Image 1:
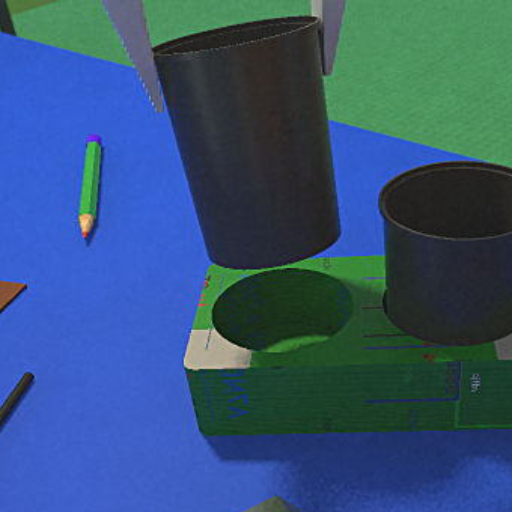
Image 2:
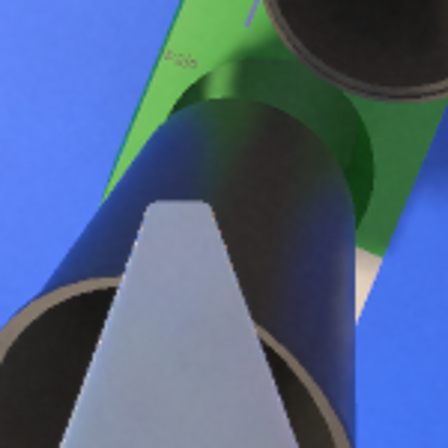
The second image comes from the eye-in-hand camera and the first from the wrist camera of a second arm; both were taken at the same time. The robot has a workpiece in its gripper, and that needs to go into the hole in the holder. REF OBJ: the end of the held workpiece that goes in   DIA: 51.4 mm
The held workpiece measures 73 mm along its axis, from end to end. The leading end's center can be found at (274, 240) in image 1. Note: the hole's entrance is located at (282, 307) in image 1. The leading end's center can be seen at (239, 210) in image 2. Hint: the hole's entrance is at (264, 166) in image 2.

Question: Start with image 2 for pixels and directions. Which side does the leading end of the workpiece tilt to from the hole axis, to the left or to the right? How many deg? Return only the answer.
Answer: 10° right

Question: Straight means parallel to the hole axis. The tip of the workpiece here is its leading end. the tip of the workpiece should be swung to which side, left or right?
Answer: left

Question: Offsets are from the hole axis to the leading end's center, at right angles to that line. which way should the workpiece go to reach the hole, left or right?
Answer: right

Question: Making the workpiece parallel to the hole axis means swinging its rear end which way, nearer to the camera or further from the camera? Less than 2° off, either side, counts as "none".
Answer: none

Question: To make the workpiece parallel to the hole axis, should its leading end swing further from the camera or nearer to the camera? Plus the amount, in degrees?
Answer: 1° further

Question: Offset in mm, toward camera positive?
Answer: 2 mm

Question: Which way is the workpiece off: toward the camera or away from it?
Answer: Toward the camera, 2 mm.
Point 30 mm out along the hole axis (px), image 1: (274, 240)
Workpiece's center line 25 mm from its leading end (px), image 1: (261, 176)
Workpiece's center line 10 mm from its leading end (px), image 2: (231, 234)
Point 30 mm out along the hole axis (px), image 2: (270, 227)
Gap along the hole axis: 26 mm
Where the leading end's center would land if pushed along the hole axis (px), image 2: (238, 159)
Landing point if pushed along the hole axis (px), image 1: (280, 297)

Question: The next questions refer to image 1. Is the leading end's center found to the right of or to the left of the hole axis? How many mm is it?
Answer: 0 mm
